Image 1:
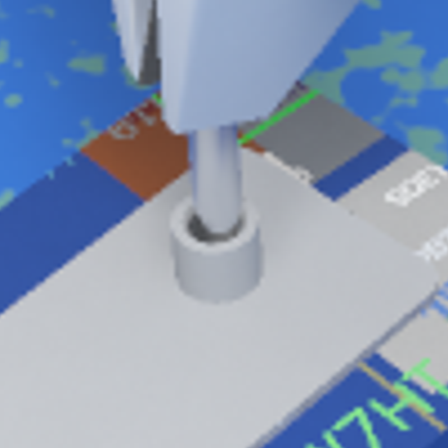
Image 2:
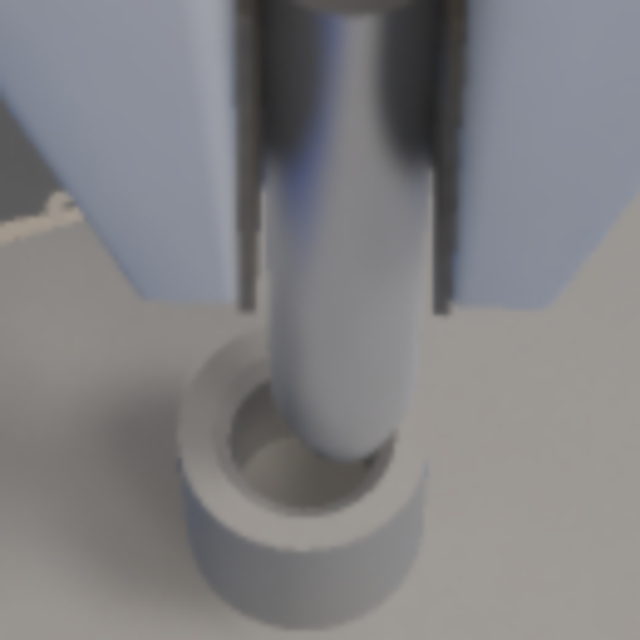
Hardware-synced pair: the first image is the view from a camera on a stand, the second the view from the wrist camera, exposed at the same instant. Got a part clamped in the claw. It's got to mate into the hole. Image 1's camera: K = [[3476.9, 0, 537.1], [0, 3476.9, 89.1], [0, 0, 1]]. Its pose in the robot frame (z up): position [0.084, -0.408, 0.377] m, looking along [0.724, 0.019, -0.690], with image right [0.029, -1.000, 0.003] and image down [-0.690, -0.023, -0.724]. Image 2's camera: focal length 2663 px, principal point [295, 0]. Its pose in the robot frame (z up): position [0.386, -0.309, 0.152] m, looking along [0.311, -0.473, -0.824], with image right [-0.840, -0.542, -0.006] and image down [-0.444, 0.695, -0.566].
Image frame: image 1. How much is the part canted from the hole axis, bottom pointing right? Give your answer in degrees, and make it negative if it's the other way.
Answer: 0.0

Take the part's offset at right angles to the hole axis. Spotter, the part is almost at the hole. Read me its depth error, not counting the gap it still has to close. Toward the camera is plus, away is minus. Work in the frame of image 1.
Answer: +1.7 mm

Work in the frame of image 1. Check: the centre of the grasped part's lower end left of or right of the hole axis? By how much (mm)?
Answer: right, 0.7 mm

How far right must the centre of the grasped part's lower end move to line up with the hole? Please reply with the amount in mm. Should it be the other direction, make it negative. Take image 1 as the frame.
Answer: -0.7

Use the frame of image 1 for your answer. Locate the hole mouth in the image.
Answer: [214, 220]

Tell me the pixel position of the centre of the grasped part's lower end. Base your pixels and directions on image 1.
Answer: [219, 221]

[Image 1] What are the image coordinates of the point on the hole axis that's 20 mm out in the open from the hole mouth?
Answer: [205, 116]

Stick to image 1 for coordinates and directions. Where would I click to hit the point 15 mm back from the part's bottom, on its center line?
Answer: [213, 143]

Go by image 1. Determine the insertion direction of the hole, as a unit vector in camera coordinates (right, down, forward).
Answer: [0.00, 0.72, 0.69]

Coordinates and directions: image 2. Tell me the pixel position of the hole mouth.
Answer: [304, 431]

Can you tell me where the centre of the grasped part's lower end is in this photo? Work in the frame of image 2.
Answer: [342, 418]

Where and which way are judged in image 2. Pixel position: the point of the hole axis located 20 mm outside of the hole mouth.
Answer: [302, 225]

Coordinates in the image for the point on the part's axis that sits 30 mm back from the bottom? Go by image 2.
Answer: [349, 76]

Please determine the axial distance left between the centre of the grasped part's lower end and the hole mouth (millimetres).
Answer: 1.6 mm

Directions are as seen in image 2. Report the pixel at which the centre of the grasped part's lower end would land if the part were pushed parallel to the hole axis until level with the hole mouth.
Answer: [342, 432]

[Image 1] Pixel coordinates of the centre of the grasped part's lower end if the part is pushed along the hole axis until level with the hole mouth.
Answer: [220, 229]

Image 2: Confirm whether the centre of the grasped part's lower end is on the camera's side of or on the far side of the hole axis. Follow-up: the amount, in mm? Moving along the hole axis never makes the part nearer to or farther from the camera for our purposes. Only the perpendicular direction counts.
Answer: 0.0 mm

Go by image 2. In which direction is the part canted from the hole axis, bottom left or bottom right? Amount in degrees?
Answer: 0.0 degrees
